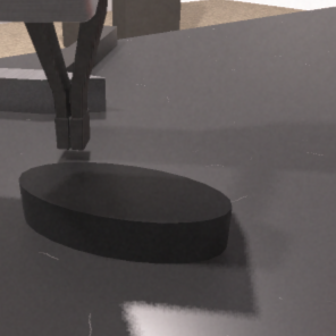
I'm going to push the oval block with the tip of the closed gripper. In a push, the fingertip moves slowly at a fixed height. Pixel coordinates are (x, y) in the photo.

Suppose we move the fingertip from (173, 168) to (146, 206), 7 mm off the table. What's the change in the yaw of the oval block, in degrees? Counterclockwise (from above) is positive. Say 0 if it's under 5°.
-13
